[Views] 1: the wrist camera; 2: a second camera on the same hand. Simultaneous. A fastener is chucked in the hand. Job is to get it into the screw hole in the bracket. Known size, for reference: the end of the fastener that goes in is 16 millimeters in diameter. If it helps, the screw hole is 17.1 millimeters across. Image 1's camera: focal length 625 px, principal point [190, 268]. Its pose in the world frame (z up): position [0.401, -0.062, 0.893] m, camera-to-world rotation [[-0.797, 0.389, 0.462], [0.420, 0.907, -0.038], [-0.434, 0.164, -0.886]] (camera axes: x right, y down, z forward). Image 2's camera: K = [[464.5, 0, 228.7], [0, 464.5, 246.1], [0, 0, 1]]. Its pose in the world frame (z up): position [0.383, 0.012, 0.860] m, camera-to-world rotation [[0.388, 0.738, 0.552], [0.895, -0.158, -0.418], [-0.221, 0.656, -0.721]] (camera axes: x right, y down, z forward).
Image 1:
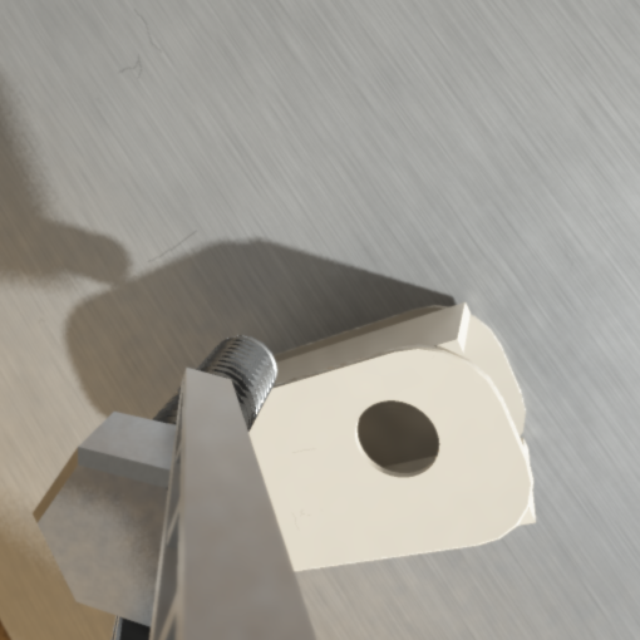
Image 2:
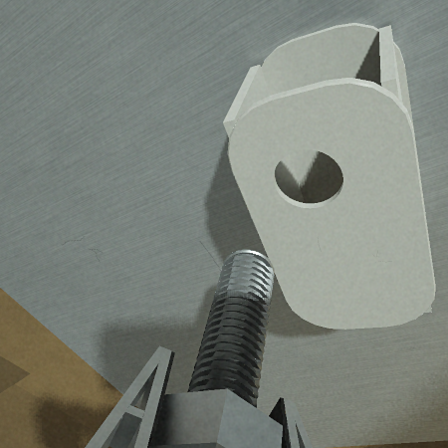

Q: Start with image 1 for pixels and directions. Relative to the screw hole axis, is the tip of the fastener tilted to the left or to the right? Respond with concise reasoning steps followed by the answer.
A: Tip at [244, 366]
50 mm back along its center line: [163, 483]
If it were straight, that would be at [131, 462]
The difference has a component of 31.2 px to the right
At about 5.69 px/mm, that's 31.2 / 5.69 = 5.5 mm
Its tail end leans asin(5.5 / 50) = 6° that way, so its tip points to the left
So: Left
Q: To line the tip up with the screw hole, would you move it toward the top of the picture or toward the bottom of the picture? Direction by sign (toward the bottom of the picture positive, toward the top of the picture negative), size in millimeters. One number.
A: 11.1
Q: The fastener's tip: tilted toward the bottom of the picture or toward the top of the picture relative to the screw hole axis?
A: Up
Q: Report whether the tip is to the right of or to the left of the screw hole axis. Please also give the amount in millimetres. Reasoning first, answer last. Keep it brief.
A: Tip at [244, 366], screw hole at [396, 439]
Gap along the axis ≈ 1.0 mm
Pushed straight in, it lands at [245, 365]
Its miss has a component of 154.1 px to the left
Scale that way ≈ 4.52 px/mm
Offset = 154.1 / 4.52 = 34.1 mm
So: 34.1 mm left
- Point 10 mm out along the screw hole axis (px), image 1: [388, 459]
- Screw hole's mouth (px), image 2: [307, 180]
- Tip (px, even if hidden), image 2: [248, 269]
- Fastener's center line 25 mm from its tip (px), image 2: [236, 330]
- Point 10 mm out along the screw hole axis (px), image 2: [303, 204]
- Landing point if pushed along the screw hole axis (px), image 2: [249, 266]
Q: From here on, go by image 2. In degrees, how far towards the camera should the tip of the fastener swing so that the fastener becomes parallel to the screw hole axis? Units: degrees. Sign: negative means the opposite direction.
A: 6
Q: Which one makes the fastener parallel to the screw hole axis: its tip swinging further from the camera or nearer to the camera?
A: Nearer
